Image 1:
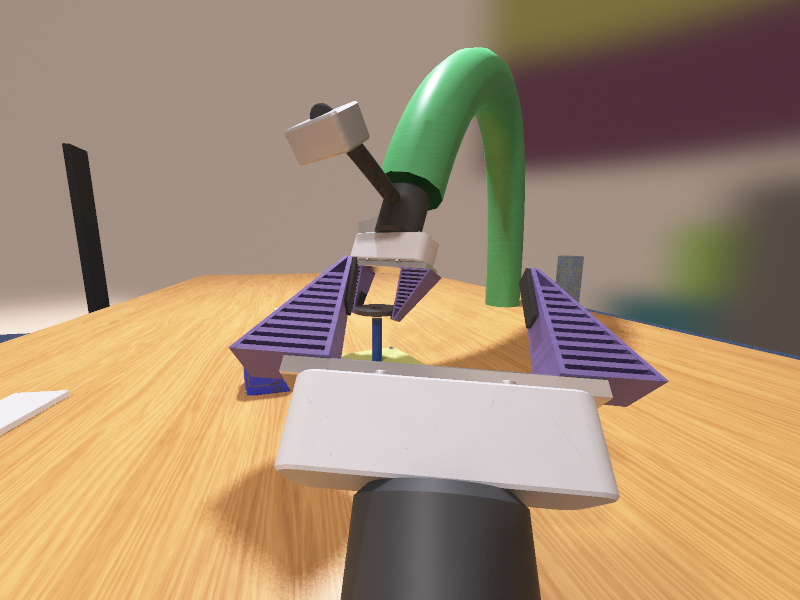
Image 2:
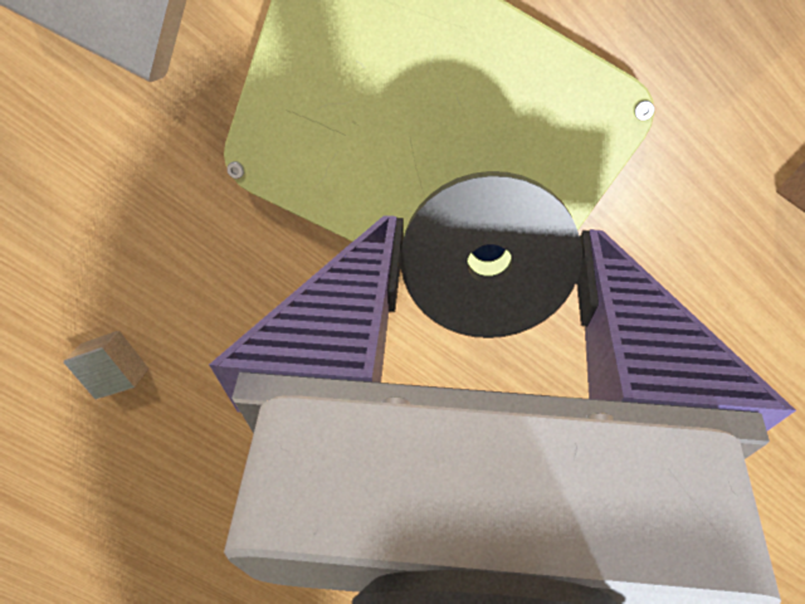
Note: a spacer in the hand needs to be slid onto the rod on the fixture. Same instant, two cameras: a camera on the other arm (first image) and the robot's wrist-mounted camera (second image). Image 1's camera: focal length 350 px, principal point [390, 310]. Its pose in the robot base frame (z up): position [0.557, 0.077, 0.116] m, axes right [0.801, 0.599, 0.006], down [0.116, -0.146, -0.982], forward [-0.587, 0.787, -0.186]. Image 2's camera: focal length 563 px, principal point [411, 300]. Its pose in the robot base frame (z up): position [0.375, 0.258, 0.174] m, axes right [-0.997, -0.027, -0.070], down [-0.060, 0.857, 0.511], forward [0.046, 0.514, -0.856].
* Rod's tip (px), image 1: [377, 318]
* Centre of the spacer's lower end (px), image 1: [377, 312]
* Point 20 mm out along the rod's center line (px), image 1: [376, 296]
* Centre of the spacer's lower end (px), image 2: [489, 256]
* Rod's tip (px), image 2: [488, 245]
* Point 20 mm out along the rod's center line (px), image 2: [492, 286]
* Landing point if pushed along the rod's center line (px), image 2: [487, 245]
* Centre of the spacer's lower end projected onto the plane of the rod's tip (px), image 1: [377, 318]
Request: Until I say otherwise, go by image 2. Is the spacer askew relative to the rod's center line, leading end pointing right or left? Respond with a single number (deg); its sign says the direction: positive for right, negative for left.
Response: 0
